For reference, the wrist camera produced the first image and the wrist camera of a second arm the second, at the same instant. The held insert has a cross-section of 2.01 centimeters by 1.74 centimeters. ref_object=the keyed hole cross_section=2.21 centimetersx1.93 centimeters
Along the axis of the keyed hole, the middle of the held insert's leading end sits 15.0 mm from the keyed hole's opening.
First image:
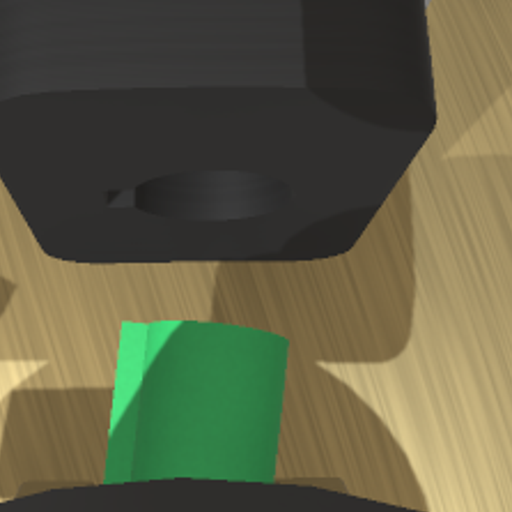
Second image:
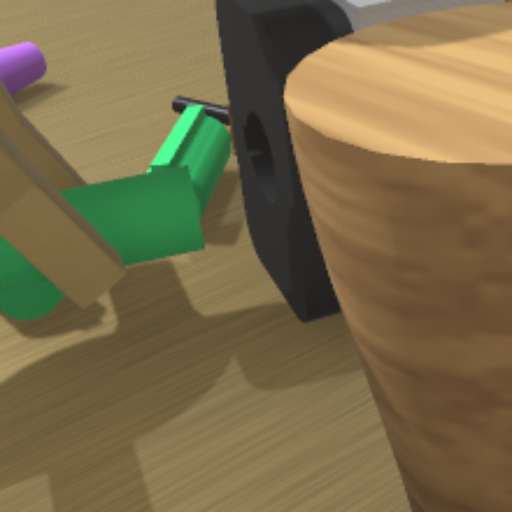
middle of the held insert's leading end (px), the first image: (217, 334)
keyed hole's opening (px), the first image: (211, 197)
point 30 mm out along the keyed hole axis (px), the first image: (216, 457)
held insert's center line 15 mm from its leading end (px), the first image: (204, 458)
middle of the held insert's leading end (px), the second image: (196, 207)
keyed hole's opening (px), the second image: (261, 156)
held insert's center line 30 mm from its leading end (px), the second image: (47, 237)
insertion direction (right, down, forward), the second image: [0.95, -0.23, 0.24]
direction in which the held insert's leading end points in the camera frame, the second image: [0.97, -0.20, 0.12]
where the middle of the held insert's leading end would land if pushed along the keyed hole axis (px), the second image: (266, 189)
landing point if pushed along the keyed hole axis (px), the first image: (214, 214)
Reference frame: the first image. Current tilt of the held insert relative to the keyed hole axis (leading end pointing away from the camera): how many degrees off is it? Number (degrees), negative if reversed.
-0.7
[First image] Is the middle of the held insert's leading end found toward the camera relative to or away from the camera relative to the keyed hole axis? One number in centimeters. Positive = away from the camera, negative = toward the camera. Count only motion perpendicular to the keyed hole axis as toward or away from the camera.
0.7
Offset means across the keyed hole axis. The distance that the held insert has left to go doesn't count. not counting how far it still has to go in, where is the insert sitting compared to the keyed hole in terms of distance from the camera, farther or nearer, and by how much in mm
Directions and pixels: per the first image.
farther, 7 mm
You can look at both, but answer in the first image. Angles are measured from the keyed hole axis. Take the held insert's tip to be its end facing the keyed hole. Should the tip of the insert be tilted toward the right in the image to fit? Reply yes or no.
no
